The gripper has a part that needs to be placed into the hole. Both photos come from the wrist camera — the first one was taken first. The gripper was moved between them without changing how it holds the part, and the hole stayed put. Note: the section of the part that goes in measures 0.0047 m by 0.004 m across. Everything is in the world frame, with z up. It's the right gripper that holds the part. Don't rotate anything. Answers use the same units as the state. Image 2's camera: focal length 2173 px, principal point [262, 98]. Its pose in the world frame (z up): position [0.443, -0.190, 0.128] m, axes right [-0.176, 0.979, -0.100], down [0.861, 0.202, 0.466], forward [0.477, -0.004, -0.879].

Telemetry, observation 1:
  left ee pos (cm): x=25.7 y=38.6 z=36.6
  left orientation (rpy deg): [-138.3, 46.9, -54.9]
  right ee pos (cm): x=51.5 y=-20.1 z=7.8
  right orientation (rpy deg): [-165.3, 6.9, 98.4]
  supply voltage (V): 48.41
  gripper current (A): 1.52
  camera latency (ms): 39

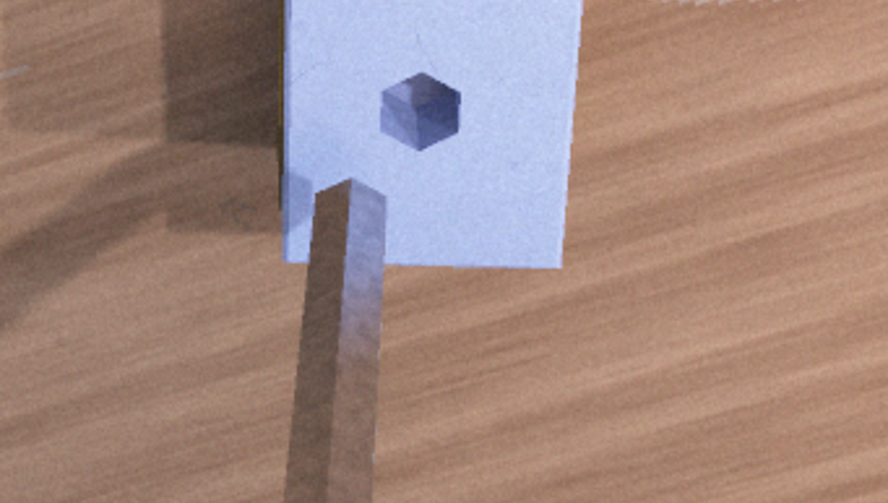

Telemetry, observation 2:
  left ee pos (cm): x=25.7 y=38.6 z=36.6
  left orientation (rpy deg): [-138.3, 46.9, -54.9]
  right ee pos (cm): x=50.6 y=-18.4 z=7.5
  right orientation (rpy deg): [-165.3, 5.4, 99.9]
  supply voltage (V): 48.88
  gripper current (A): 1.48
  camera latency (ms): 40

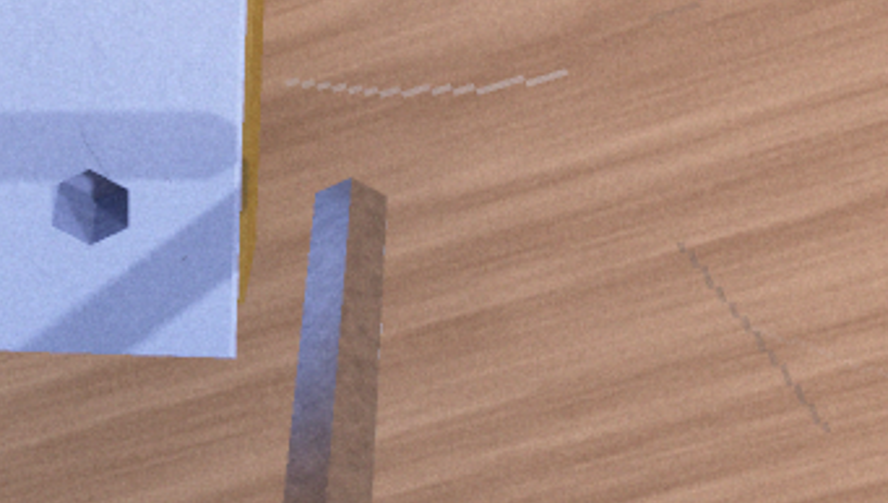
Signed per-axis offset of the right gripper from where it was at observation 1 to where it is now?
x=-0.9 y=1.7 z=-0.3

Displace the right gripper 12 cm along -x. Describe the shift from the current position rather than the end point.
x=-12.0 y=0.0 z=0.0

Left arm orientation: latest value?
[-138.3, 46.9, -54.9]
